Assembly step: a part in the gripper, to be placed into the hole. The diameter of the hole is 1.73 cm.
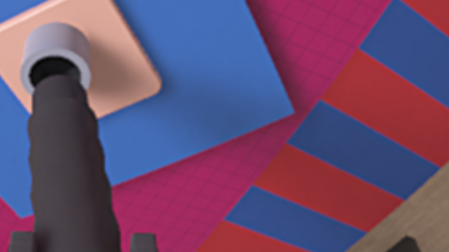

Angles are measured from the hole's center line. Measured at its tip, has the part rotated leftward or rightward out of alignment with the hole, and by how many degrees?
Leftward, 6°
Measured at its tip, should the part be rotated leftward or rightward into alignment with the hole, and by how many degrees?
Rightward, 6°
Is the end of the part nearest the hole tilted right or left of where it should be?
left
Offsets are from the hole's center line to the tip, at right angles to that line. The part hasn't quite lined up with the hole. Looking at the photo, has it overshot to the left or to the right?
It has overshot to the right.
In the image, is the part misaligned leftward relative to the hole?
No
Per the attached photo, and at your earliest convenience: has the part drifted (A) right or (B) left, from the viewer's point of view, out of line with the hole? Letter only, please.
A
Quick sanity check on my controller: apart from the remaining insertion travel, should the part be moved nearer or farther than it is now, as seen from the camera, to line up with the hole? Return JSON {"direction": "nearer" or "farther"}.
{"direction": "farther"}
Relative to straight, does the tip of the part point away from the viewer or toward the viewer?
away
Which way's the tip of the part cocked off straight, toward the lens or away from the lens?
Away
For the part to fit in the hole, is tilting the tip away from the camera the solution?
No
